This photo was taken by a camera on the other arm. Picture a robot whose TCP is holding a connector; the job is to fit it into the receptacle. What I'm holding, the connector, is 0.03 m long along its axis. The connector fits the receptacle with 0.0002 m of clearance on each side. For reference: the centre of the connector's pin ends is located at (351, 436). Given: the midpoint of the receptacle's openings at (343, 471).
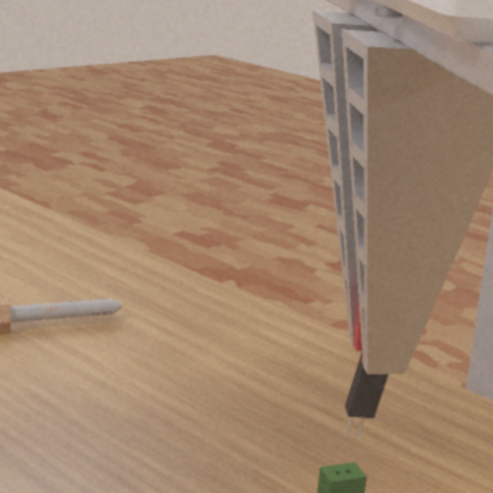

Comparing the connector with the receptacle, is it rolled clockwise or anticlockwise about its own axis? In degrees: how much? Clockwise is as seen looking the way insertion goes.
Unclear from this view: somewhere between 35 degrees clockwise and 4 degrees anticlockwise. I'd look again from closer, or from another side.
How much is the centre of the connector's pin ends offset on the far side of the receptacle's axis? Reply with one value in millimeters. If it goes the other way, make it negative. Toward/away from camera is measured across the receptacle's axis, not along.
+0.3
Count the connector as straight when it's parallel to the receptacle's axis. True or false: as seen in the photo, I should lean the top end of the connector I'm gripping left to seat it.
True
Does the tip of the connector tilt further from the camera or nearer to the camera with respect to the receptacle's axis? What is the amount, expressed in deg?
further, 10 degrees
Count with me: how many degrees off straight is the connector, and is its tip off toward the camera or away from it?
10 degrees, away from the camera.
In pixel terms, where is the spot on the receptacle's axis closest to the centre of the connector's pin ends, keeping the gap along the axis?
(347, 436)
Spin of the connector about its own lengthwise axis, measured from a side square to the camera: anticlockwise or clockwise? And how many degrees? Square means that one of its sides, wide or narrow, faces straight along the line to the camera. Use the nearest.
Hard to tell from this view: somewhere between 4 degrees clockwise and 35 degrees anticlockwise. A closer look or another angle would help.
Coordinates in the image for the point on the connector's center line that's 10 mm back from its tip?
(362, 401)
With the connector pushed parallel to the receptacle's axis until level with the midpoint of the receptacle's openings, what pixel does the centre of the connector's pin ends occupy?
(347, 471)
